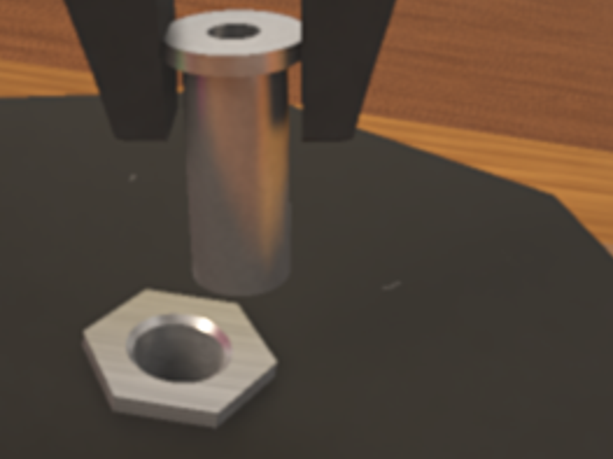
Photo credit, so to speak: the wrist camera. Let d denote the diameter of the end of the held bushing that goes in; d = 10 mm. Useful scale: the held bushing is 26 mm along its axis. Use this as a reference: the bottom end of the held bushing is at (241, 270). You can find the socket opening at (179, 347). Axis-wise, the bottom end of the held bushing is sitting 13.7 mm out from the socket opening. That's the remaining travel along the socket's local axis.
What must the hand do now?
Tilt the held bushing's top 8° right and 5° towards the camera, pivoting on its tip. Move the held bushing 5.7 mm left and 2.7 mm away from the camera. Then slide it straight in.
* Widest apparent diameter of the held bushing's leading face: 97 px
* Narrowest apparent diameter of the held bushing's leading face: 50 px
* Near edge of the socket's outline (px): (175, 377)
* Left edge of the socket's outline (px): (133, 341)
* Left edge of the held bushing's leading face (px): (193, 270)
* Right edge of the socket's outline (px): (225, 352)
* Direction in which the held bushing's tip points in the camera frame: [0.00, 0.92, 0.38]
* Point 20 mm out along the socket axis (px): (193, 198)
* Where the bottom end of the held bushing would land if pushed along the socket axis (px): (228, 368)
